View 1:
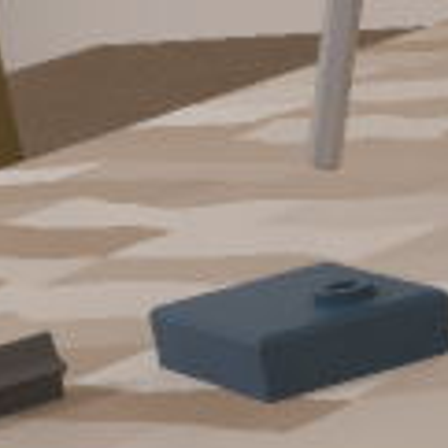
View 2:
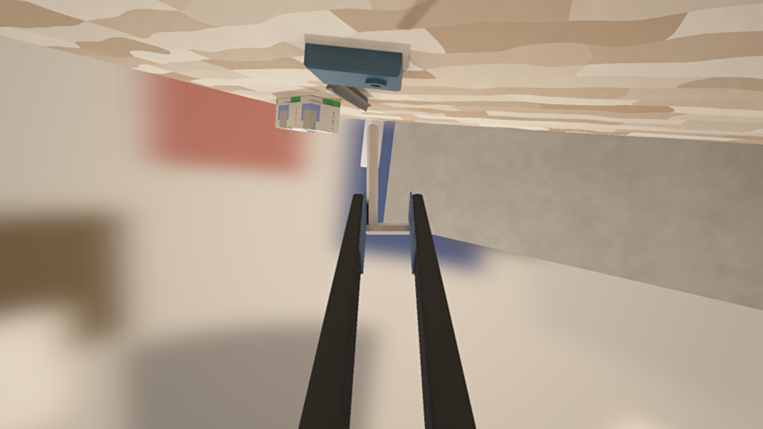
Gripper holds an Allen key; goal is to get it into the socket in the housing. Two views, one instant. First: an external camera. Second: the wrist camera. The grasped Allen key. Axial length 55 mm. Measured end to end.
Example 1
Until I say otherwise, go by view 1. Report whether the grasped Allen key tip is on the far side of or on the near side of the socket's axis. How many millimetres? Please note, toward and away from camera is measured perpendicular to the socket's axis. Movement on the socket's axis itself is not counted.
Near side, 1 mm

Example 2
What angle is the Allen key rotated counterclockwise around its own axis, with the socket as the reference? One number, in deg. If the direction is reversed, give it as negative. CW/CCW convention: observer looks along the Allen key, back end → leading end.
-2

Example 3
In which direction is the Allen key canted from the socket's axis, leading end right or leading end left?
Left

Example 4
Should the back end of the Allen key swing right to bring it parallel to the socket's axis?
No
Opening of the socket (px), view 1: x=342, y=285
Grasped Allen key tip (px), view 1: x=322, y=166
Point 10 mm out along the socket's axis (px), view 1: x=330, y=224
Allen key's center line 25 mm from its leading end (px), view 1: x=343, y=5
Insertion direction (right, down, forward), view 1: [0.15, 0.91, 0.39]
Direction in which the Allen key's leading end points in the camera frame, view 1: [-0.17, 0.92, 0.35]
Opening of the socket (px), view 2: x=375, y=85
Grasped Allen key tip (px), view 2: x=372, y=126
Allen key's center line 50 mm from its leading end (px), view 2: x=372, y=225
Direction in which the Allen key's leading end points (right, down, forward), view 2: [0.00, -0.99, 0.11]
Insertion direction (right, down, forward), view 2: [0.11, -0.98, -0.19]
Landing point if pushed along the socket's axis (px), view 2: x=377, y=85
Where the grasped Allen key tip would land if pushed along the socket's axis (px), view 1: x=344, y=285

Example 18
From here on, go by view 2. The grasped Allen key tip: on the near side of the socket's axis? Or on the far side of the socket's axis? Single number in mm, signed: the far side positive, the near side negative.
0
